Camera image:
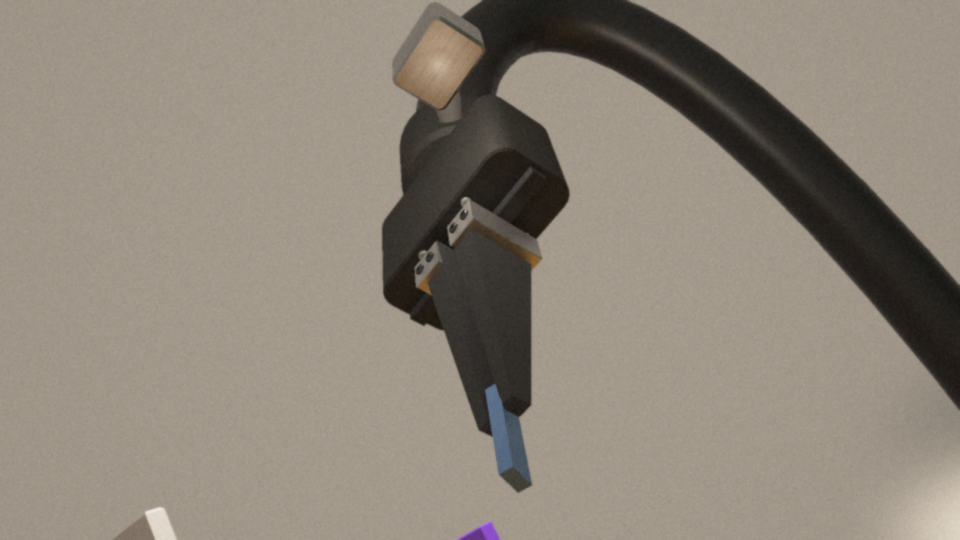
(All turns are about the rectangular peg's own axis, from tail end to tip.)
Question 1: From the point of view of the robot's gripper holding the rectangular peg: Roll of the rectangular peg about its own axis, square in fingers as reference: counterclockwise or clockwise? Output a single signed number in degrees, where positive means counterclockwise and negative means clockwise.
18
